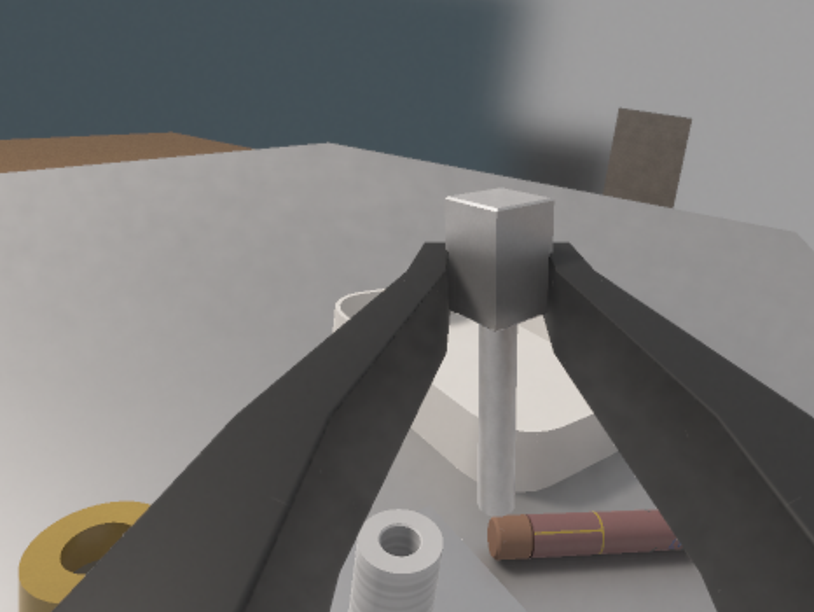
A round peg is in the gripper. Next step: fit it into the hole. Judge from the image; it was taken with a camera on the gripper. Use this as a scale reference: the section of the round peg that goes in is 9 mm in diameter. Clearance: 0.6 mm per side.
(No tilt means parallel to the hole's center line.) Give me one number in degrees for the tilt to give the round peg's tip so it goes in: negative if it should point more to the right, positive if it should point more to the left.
+8°

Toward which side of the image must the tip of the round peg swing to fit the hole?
Left

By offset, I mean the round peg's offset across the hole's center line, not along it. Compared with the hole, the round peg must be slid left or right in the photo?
Left

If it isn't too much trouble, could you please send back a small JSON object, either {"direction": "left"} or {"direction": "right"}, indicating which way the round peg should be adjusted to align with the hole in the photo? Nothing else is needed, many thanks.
{"direction": "left"}
